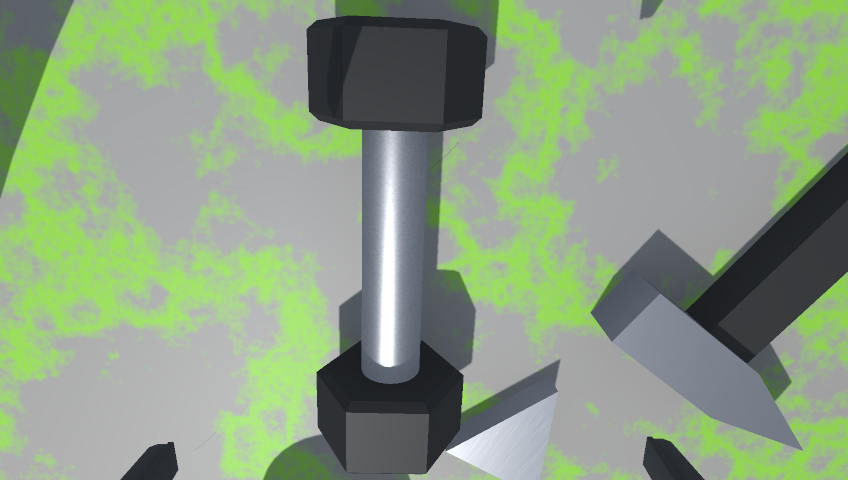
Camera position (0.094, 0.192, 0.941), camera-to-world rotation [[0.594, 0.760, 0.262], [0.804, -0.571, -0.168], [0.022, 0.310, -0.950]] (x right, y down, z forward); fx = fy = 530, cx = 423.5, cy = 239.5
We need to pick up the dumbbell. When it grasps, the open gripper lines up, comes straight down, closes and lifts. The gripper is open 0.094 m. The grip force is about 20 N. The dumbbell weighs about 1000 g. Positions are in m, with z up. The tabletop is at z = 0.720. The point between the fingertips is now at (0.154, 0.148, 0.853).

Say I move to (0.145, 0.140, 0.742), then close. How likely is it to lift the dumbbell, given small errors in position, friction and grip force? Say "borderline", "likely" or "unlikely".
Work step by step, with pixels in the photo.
Open fingertips: (266, 256) and (503, 256)
Their height above the table: 0.022 m
Way in: clear.
The fingers overlap it by 0.016 m from their tips.
Width at the pads: 0.023 m
Once gripped, the pads press on it head-on.
Weight: about 1000 g
Center of mass: (392, 254), 0.003 m horizontally from the middle of where it's gripped
The pads can hold that.
Answer: likely

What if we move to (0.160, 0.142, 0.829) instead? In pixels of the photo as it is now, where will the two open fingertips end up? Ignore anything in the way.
(220, 418) and (599, 414)

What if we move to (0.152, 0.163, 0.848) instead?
(237, 396) and (696, 392)

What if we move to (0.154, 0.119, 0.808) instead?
(168, 398) and (494, 395)

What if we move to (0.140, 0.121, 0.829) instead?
(97, 405) and (483, 402)

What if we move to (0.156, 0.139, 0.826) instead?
(203, 403) and (576, 399)
